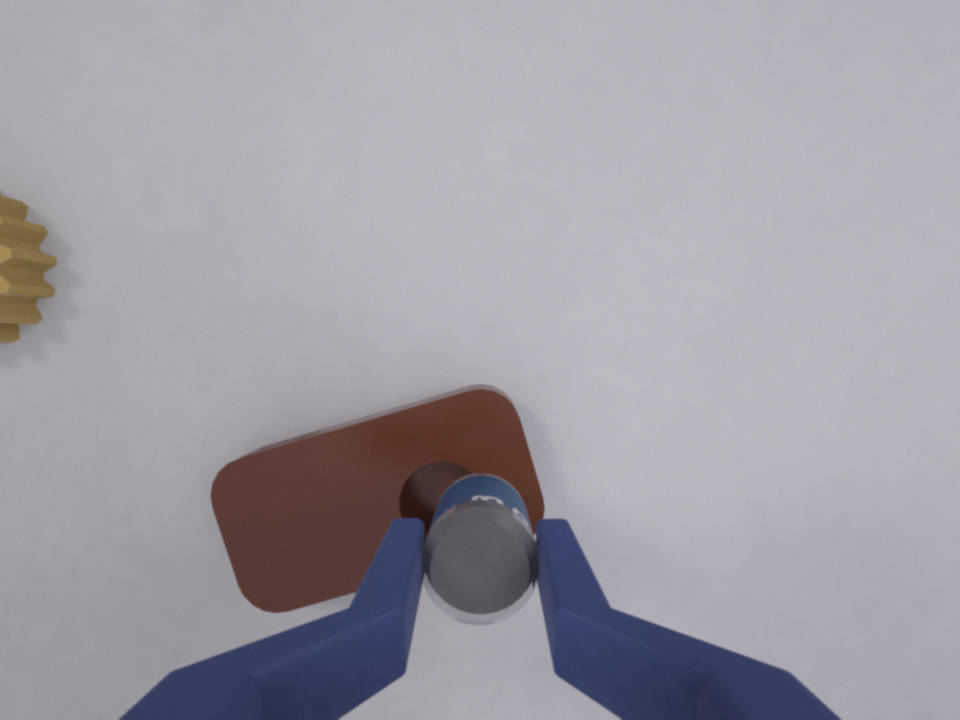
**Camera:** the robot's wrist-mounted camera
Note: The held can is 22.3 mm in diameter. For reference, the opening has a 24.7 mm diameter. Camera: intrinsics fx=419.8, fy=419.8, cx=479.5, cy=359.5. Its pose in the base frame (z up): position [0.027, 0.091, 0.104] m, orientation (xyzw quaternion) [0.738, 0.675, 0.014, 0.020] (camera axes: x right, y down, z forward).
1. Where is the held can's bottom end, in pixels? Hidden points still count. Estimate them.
(481, 515)
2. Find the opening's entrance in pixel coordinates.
(441, 503)
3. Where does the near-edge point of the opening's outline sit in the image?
(447, 462)
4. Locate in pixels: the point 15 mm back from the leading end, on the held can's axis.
(480, 541)
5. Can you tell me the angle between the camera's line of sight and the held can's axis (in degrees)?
19.7
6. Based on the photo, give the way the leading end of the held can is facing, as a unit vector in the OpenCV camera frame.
[0.02, 0.01, 1.00]
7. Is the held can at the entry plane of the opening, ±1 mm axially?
no
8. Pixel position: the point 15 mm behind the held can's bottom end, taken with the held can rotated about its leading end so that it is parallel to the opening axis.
(481, 545)
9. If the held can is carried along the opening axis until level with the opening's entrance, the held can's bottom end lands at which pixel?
(481, 493)
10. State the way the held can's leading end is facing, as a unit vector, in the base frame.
[0.06, 0.00, -1.00]
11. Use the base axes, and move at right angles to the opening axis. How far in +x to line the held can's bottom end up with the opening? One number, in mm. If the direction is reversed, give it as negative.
2.1
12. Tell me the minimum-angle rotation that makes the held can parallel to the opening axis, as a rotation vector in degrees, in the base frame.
[0, 3, 0]
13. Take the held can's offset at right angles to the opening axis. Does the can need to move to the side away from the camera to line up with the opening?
Yes
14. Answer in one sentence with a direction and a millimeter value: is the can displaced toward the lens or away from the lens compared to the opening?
It is displaced 4.6 mm toward the lens.
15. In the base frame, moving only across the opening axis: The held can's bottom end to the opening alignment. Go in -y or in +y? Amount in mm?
11.6 mm -y
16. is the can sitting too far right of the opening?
yes
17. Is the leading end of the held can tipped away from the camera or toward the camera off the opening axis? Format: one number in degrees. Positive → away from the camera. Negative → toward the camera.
3.3
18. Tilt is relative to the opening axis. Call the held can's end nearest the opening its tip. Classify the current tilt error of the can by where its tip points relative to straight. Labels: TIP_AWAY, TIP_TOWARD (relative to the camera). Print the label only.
TIP_AWAY
